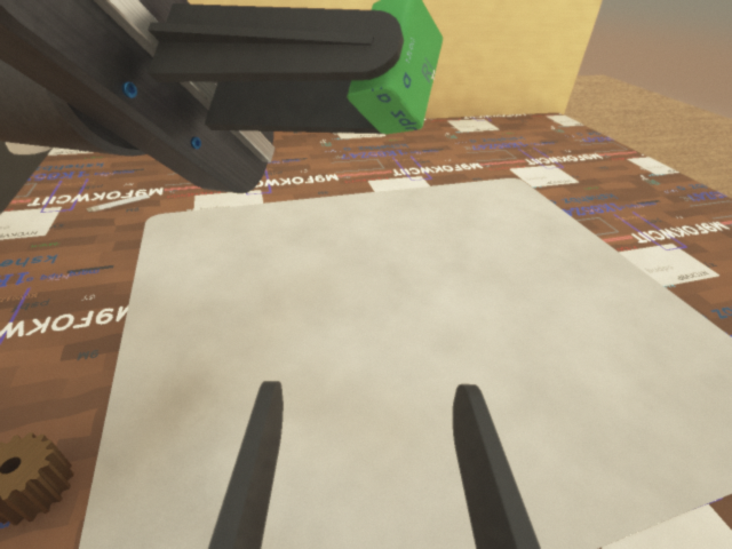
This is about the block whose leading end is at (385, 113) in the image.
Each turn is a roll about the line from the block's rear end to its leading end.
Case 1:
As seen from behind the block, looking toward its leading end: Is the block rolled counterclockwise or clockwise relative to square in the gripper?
clockwise
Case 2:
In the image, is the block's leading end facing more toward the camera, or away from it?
toward
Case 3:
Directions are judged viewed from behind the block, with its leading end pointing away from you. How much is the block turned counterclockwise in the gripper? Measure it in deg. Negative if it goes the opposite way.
-20
